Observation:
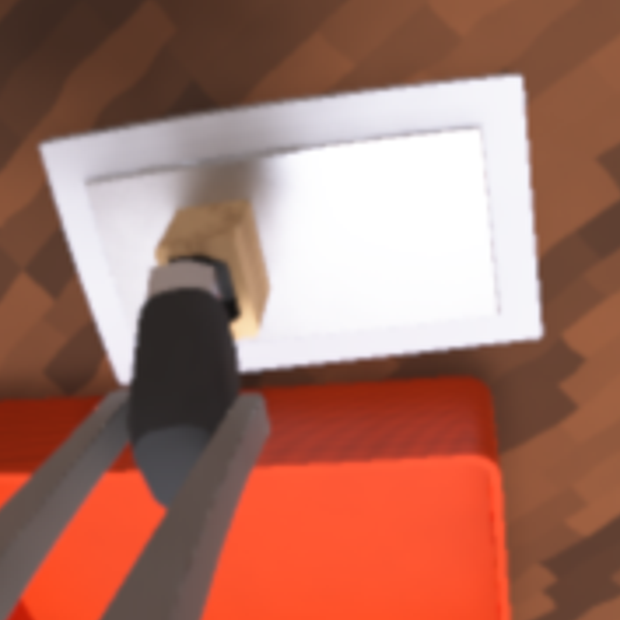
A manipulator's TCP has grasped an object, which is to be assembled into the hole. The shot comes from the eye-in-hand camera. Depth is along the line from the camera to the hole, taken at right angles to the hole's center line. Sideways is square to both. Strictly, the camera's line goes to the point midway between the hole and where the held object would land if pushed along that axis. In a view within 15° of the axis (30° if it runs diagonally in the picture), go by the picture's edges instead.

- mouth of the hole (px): (206, 293)
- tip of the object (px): (191, 298)
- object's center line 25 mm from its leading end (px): (187, 375)
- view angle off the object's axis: 36 deg
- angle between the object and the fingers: 23 deg
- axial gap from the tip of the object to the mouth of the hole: 7 mm
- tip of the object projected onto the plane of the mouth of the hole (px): (198, 280)
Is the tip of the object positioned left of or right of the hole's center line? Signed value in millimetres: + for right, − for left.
-3
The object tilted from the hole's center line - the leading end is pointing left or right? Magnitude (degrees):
12 deg left
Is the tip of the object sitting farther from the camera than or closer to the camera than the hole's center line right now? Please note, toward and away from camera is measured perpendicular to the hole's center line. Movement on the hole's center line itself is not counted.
closer
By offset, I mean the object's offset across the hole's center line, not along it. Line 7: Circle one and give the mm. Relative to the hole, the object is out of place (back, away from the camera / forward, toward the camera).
Forward, toward the camera, 2 mm
